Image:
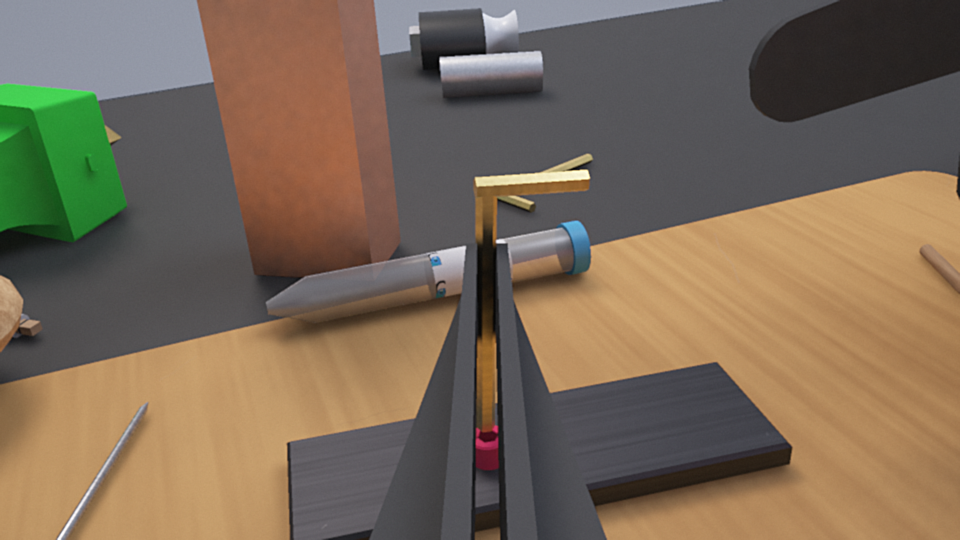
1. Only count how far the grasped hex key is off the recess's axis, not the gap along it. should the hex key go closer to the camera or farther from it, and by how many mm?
closer to the camera, 1.1 mm
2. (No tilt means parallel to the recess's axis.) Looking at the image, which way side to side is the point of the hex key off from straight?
Left
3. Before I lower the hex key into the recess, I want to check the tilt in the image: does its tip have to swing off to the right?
Yes
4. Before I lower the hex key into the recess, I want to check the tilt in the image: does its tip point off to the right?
No
